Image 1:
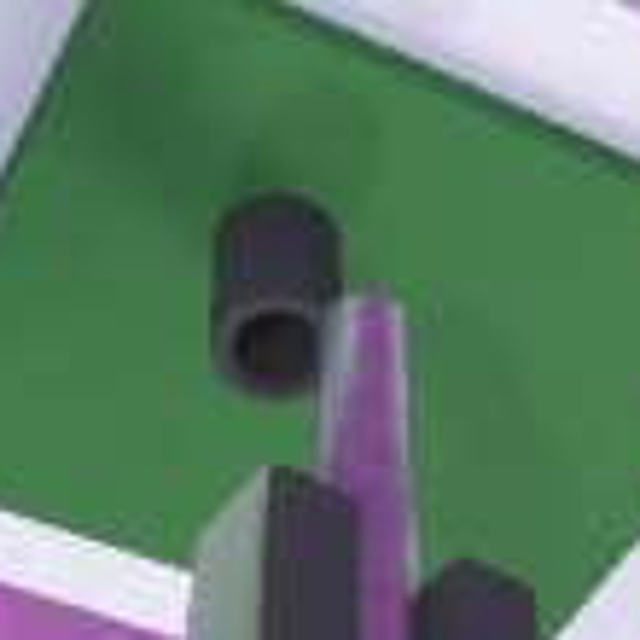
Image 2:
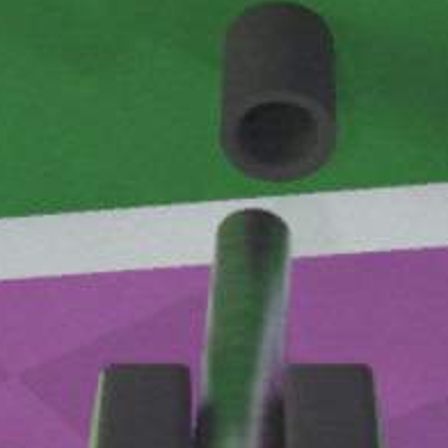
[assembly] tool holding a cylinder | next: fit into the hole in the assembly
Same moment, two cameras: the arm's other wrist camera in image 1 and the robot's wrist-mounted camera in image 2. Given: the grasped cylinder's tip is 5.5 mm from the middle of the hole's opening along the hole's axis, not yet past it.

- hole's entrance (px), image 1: (277, 351)
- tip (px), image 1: (363, 329)
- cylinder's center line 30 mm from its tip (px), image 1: (362, 595)
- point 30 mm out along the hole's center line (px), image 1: (280, 580)
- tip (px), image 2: (253, 239)
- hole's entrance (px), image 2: (278, 137)
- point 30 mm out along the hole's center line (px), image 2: (276, 335)
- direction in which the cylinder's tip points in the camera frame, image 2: [0.05, -0.60, 0.80]
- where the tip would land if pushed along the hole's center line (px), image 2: (254, 206)
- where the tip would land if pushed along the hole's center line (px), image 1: (361, 292)
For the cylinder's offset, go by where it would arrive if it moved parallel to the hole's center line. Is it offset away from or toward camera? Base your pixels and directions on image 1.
Toward
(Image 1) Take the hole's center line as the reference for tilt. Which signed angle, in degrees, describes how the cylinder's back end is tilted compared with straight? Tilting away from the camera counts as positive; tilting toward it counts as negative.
+6°
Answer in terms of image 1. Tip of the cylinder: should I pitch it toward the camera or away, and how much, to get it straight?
Away, 6°
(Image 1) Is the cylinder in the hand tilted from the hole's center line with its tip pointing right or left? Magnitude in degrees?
right, 3°
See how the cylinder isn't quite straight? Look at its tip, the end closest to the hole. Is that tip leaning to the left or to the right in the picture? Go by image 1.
Right
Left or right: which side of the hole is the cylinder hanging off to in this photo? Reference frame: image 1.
right
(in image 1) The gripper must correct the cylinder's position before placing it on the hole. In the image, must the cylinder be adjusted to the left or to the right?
To the left
